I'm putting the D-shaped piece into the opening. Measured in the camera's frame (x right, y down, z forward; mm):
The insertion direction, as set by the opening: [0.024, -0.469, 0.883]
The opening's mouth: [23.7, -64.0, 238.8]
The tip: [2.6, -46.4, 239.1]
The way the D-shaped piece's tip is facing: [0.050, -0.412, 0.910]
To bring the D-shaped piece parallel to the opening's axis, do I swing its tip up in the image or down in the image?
Up

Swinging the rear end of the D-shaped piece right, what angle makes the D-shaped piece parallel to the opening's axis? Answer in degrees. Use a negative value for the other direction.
+2

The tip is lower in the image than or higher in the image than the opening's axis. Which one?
Lower

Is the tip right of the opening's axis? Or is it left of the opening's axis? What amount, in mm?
Left, 21 mm
